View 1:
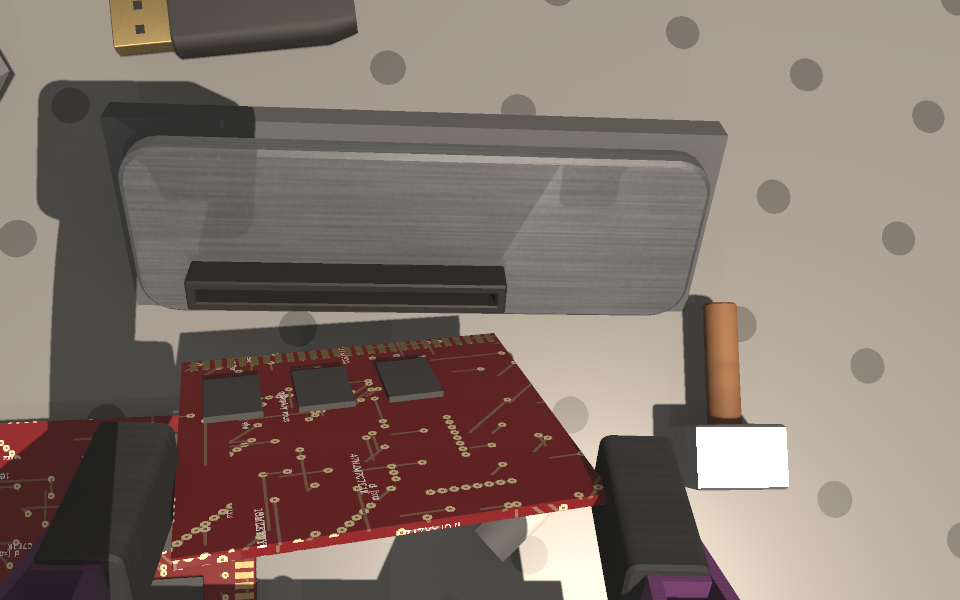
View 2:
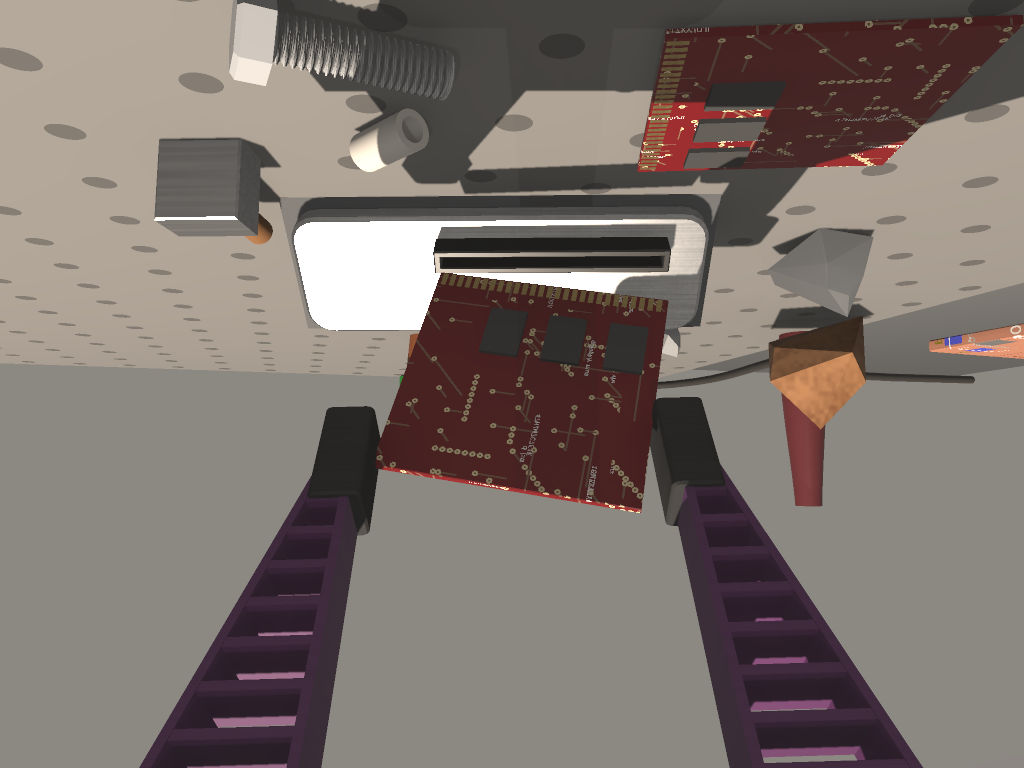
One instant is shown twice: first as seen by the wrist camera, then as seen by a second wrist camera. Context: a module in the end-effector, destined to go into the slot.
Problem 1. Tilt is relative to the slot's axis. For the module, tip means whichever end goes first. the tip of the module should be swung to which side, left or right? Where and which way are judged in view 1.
right
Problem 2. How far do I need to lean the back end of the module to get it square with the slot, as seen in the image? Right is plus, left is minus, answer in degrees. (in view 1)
-10°
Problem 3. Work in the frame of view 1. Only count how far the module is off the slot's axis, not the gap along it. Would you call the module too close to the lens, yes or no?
No
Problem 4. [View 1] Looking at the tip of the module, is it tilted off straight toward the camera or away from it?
Away
